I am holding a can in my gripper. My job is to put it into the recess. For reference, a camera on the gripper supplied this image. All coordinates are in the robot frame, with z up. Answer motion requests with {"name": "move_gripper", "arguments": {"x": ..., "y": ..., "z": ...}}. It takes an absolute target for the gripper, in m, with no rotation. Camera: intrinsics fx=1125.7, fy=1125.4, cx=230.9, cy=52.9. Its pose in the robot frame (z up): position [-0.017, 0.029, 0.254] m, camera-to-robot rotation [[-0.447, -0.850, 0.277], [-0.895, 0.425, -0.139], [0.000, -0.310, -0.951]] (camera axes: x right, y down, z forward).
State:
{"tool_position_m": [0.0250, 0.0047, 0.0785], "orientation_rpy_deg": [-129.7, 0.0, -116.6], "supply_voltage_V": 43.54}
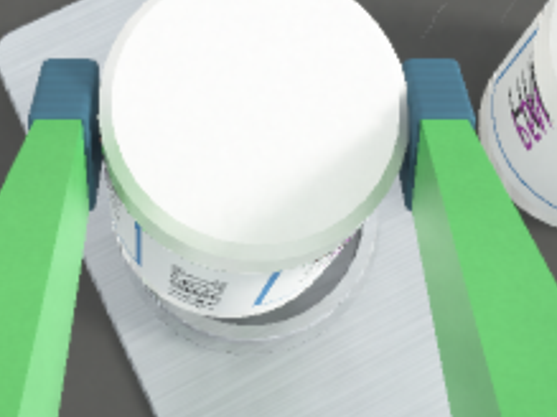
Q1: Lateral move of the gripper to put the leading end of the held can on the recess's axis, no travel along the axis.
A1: {"name": "move_gripper", "arguments": {"x": 0.0233, "y": 0.0003, "z": 0.0785}}
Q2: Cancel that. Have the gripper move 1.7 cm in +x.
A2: {"name": "move_gripper", "arguments": {"x": 0.0420, "y": 0.0047, "z": 0.0785}}
